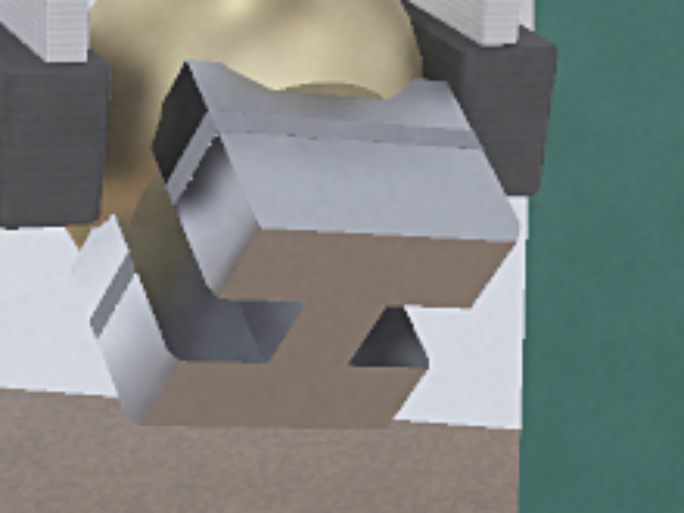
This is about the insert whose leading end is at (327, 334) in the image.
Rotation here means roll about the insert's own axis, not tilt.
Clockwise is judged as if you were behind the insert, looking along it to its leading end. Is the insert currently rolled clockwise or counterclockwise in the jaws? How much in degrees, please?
9° counterclockwise
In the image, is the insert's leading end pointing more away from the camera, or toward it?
Toward
